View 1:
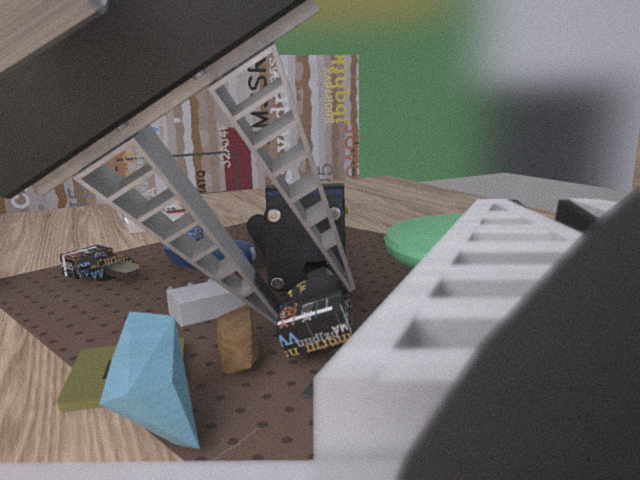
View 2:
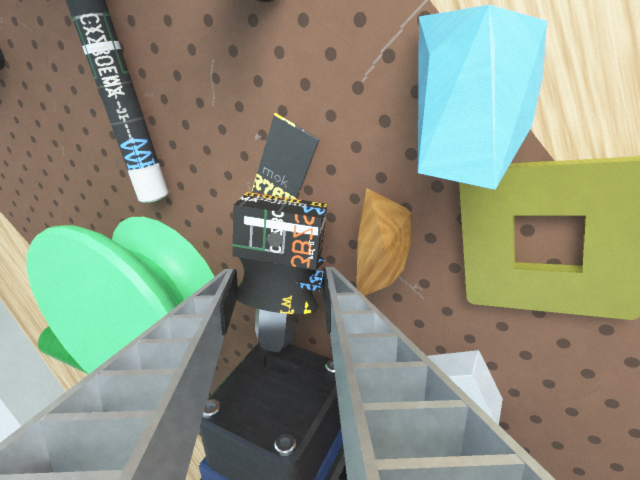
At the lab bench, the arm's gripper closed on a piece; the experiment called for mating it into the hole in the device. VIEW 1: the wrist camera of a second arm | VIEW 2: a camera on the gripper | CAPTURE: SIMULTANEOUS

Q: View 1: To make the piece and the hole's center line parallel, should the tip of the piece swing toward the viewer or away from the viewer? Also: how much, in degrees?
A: 7.6 degrees away
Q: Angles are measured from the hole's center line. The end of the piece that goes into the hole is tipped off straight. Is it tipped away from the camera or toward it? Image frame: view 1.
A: toward
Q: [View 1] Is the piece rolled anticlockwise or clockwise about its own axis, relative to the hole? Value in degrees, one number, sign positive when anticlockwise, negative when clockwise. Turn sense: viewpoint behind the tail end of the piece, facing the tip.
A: 18.3
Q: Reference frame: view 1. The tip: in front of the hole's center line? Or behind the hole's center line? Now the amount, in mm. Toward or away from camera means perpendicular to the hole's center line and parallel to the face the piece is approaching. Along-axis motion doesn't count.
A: 0.2 mm in front
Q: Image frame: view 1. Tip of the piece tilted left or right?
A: Right
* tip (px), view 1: [320, 271]
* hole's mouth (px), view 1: [316, 267]
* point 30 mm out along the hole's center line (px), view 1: [316, 286]
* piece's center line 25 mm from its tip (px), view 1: [317, 295]
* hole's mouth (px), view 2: [278, 364]
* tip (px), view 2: [272, 348]
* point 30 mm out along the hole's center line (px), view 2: [273, 304]
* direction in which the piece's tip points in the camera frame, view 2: [-0.10, 0.91, 0.41]
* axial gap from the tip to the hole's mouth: 8.1 mm
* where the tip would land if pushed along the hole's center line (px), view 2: [273, 363]
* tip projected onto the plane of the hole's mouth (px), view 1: [320, 266]
